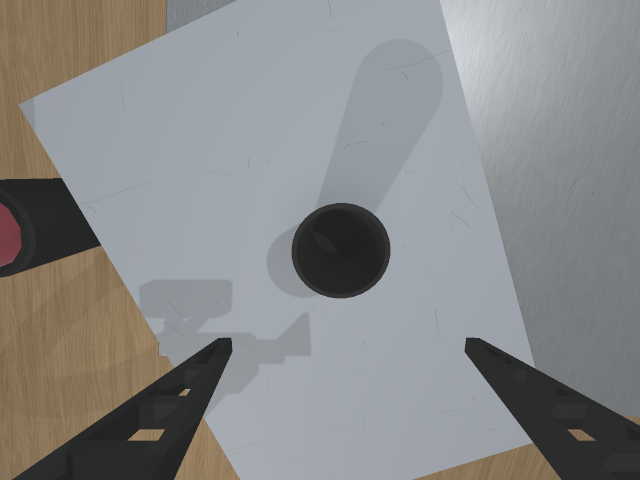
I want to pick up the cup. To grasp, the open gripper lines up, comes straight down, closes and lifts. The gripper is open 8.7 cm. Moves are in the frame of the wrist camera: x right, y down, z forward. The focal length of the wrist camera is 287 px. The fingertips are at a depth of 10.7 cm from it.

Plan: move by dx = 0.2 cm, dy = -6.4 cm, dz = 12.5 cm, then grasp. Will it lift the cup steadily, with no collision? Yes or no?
No

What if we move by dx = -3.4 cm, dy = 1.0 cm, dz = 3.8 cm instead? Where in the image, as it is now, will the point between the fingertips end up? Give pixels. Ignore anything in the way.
(273, 336)

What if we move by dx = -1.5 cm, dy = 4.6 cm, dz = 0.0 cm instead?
(307, 468)

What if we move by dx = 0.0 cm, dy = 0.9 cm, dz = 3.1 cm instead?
(342, 340)

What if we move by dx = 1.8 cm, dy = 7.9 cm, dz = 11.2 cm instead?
(357, 394)
